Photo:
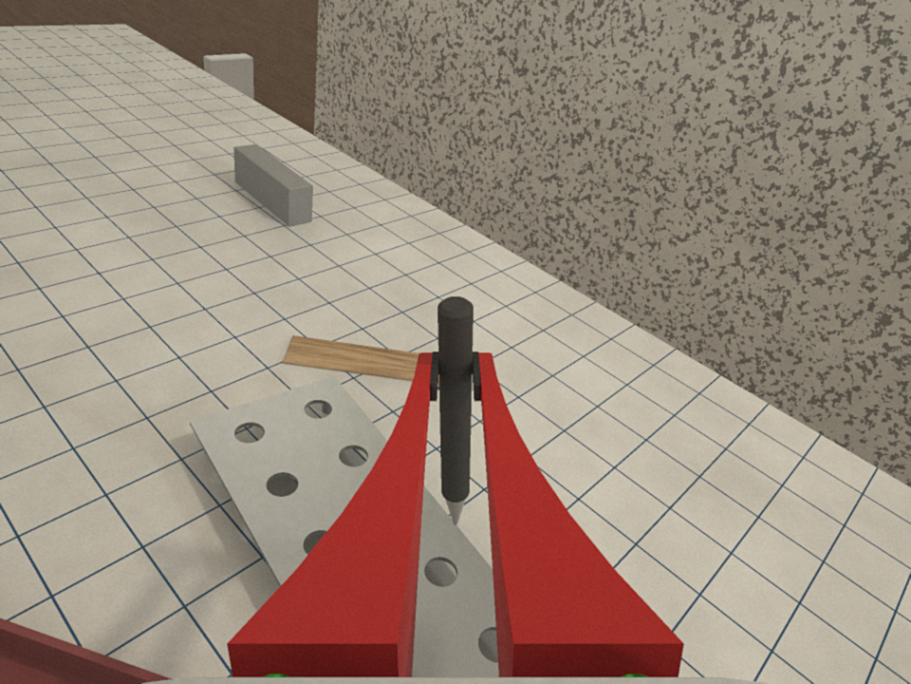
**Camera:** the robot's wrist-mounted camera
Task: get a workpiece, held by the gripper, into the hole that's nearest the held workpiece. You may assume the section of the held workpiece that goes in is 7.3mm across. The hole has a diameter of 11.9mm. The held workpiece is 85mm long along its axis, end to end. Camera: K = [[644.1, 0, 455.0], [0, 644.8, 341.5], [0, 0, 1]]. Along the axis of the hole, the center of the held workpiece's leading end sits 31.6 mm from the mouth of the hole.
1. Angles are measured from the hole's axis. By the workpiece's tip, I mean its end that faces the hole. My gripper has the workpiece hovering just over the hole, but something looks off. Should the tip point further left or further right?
Further left.
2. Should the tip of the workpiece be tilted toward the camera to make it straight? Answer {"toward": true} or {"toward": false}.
{"toward": true}
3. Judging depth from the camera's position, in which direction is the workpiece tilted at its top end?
Toward the camera's position
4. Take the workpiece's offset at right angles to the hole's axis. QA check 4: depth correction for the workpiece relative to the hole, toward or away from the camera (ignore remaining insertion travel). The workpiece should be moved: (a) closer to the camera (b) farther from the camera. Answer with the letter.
b
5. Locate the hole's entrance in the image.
[441, 571]
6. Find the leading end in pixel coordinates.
[455, 523]
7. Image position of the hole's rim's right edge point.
[457, 576]
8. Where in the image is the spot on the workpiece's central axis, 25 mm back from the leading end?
[455, 471]
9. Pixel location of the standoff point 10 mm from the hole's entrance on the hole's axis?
[445, 554]
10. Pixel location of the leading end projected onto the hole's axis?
[455, 514]
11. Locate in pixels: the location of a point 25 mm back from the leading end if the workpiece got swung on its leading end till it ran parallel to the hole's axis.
[469, 469]
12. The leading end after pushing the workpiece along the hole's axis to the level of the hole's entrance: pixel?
[440, 580]
